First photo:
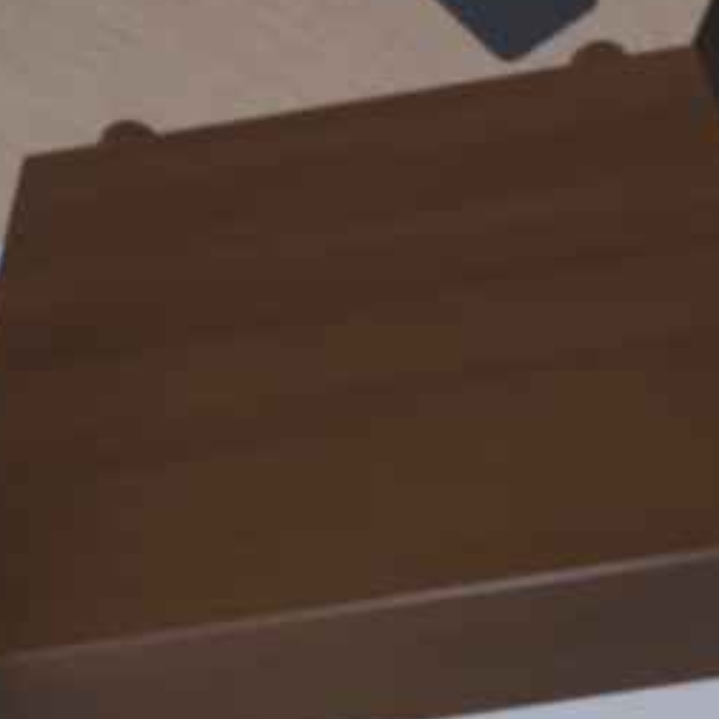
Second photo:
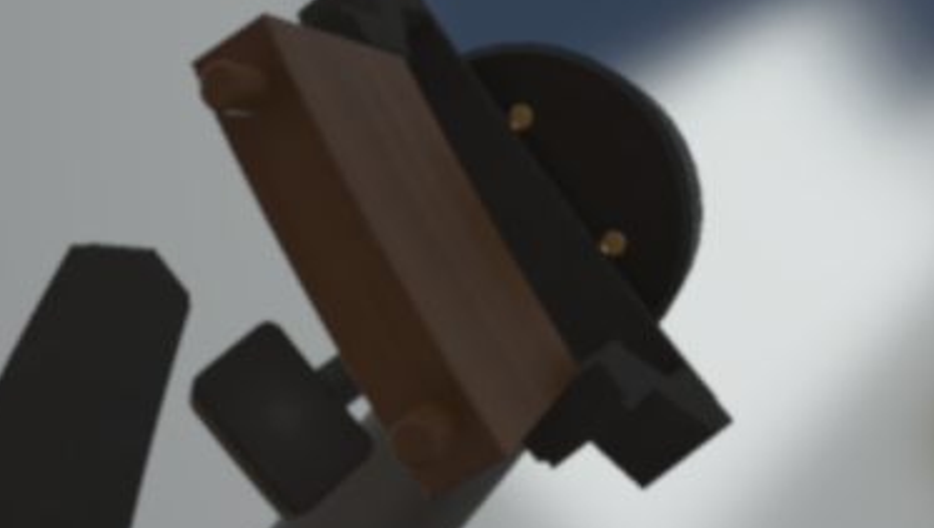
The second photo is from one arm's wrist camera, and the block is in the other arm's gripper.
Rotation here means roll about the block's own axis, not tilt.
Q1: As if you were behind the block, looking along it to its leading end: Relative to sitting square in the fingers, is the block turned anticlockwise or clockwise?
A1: Anticlockwise
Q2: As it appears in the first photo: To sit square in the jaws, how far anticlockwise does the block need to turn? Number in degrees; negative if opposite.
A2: -7
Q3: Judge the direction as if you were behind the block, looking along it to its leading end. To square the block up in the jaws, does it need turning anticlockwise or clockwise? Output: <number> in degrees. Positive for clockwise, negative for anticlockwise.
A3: +7
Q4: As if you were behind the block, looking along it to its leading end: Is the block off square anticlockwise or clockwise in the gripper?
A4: Anticlockwise
